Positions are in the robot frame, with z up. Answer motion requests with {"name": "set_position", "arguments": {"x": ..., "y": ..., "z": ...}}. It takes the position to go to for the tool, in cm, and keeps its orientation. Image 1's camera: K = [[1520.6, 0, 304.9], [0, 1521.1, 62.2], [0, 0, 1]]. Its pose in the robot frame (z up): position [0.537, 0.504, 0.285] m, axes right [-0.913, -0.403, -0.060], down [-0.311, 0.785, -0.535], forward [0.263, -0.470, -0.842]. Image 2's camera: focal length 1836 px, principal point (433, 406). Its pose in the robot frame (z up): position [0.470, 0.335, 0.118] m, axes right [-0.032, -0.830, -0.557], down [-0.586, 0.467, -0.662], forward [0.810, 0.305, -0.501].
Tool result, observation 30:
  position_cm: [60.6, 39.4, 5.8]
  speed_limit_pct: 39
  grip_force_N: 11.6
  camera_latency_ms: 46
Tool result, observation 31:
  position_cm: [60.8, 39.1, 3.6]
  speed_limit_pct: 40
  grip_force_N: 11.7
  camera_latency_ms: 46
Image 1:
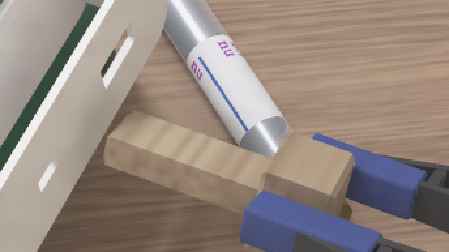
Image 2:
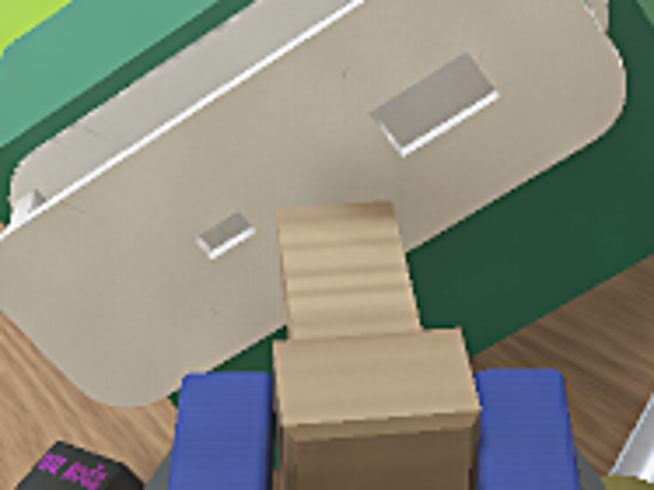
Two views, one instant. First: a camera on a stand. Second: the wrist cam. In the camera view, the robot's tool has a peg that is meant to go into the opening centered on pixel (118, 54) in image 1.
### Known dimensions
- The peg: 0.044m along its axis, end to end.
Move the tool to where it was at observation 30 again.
{"name": "set_position", "arguments": {"x": 60.6, "y": 39.4, "z": 5.8}}
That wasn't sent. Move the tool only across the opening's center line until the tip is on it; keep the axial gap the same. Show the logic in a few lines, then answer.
Now at [60.8, 39.1, 3.6]
Move by [0.0, -1.5, 0.3]
x: 60.8 + 0.0 = 60.8
y: 39.1 - 1.5 = 37.6
z: 3.6 + 0.3 = 3.9
=> {"name": "set_position", "arguments": {"x": 60.8, "y": 37.6, "z": 3.9}}
